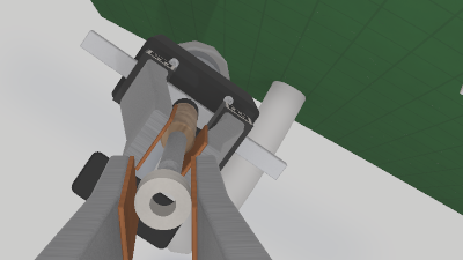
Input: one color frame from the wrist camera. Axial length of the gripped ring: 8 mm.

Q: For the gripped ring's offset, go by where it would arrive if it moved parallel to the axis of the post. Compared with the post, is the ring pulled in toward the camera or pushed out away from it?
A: Pushed out
